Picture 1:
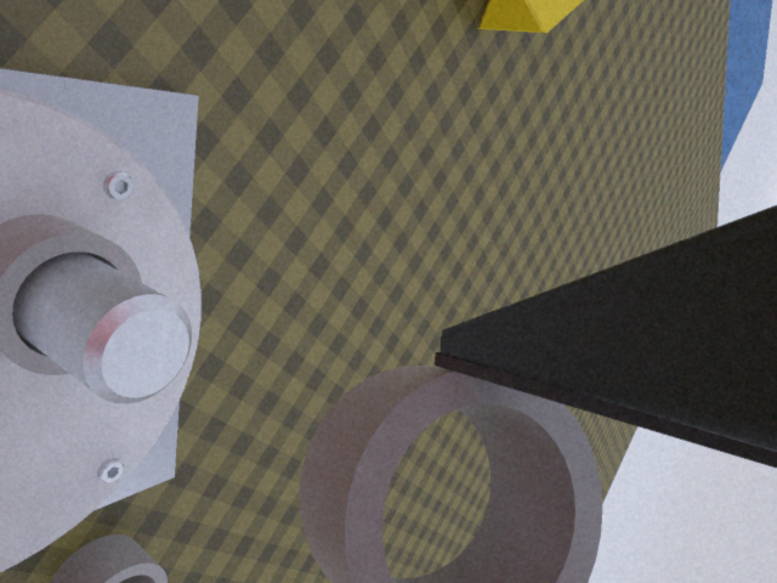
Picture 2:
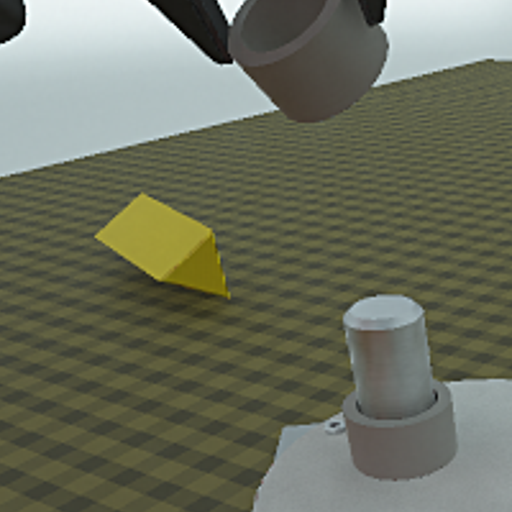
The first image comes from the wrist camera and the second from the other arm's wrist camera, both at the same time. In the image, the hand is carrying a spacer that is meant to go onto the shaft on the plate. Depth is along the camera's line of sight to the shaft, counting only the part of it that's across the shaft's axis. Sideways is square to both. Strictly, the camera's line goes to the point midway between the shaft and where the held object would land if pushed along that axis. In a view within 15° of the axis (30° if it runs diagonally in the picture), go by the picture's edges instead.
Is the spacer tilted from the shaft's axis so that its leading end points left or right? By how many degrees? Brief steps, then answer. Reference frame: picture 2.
Leading end at (333, 71)
10 mm back along its center line: (304, 35)
If it were straight, that would be at (324, 21)
The difference has a component of 22.4 px left
At about 4.86 px/mm, that's 22.4 / 4.86 = 4.6 mm
Its tail end leans asin(4.6 / 10) = 27° that way, so its leading end points right
Answer: 27 deg right
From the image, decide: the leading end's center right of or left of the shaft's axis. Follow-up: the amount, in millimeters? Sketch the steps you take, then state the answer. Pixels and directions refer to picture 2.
Leading end at (333, 71), shaft at (382, 306)
Gap along the axis ≈ 54.0 mm
Pushed straight on, it lands at (371, 303)
Its miss has a component of 9.6 px left
Scale that way ≈ 4.06 px/mm
Offset = 9.6 / 4.06 = 2.4 mm
Answer: 2.4 mm left
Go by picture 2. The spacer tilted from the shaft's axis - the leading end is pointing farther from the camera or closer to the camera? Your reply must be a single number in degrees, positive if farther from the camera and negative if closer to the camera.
28
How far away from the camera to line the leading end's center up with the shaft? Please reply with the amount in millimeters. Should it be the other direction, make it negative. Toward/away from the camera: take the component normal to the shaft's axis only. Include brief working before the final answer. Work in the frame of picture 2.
Picture 2: leading end at (333, 71), shaft at (382, 306)
Picture 1: leading end at (414, 484), shaft at (147, 353)
Let g be the gap along the axis, d the offset away from picture 2's camera, and s the offset to the right in picture 2
s ≈ -2.4 mm
In picture 2 it looks 51.6 mm out along the axis: 0.93 g + 0.36 d = 51.6
In picture 1 it looks -4.2 mm across the axis (down is positive): -0.73 d + 0.69 s = -4.2
Solving: g = 54.1 mm, d = 3.5 mm
Answer: -3.5
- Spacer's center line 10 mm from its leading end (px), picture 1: (453, 502)
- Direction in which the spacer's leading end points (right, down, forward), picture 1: [-0.38, 0.10, 0.92]
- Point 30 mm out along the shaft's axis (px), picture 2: (362, 185)
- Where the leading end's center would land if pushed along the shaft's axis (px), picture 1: (165, 335)
